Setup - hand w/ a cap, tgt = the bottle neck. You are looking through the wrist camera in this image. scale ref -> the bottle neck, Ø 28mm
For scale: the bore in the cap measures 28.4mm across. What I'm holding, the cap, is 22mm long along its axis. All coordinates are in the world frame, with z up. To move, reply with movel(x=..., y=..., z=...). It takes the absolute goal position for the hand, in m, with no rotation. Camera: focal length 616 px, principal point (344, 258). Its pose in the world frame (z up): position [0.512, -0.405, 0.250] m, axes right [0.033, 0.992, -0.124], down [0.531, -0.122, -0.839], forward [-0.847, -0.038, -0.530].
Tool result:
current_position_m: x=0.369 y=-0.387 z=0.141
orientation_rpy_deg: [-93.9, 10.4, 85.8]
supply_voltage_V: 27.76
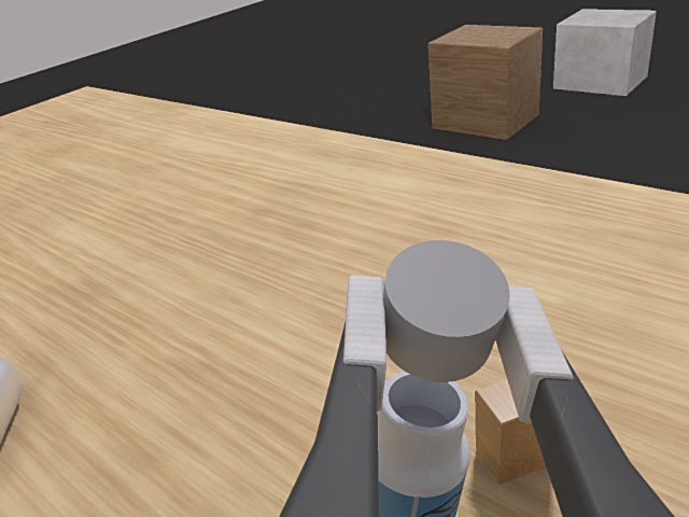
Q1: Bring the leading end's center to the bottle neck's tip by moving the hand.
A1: movel(x=0.368, y=-0.392, z=0.114)

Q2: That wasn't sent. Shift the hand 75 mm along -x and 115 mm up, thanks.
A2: movel(x=0.294, y=-0.387, z=0.256)
